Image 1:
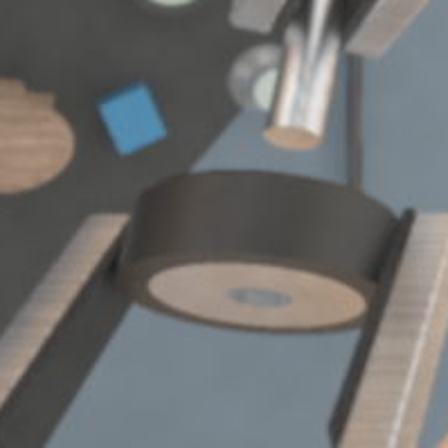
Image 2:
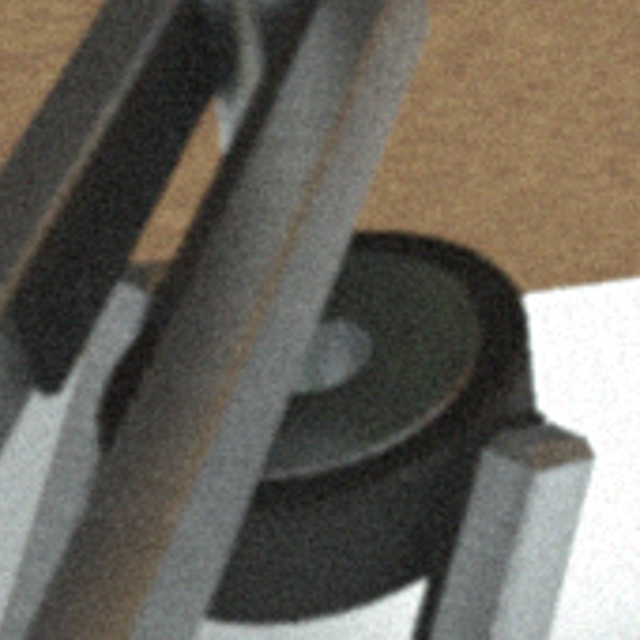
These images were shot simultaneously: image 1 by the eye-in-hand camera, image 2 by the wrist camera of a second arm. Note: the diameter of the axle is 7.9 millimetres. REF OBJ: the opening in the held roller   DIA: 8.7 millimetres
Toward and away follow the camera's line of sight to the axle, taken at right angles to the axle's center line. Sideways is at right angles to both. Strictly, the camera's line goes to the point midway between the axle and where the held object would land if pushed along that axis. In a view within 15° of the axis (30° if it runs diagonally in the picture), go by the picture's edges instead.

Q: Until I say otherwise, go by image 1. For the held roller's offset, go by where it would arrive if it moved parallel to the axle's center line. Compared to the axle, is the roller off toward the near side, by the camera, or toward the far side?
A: Toward the far side, 3 mm.

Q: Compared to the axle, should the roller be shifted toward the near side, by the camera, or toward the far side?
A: Toward the near side, 3 mm.

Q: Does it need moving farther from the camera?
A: No.
